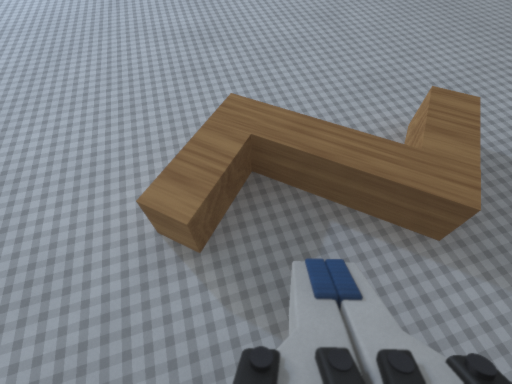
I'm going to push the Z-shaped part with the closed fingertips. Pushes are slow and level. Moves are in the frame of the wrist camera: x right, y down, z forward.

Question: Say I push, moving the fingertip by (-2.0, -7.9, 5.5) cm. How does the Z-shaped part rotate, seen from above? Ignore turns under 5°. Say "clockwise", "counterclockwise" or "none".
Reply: clockwise
